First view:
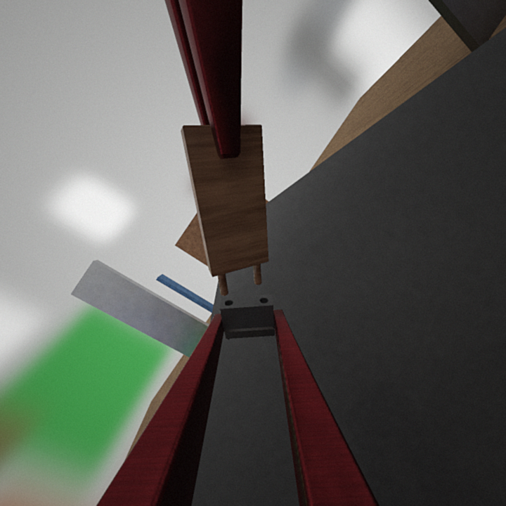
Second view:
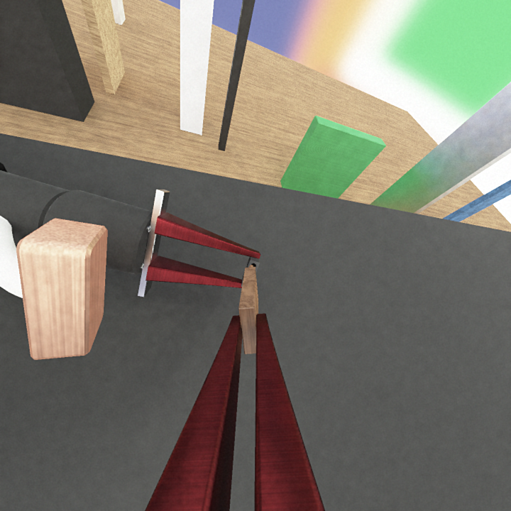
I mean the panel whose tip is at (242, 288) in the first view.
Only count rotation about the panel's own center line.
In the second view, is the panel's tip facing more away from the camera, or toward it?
away
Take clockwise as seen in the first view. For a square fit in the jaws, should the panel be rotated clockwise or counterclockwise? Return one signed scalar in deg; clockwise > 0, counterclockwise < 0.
0
